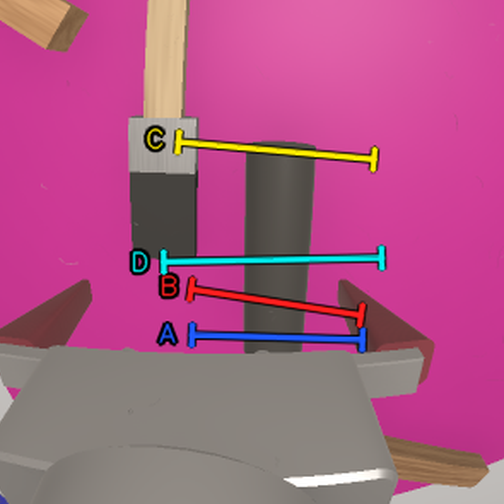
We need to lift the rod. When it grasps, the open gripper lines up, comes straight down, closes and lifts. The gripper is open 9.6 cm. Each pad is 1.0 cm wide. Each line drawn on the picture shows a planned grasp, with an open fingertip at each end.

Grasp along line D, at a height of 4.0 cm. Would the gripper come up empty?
Yes
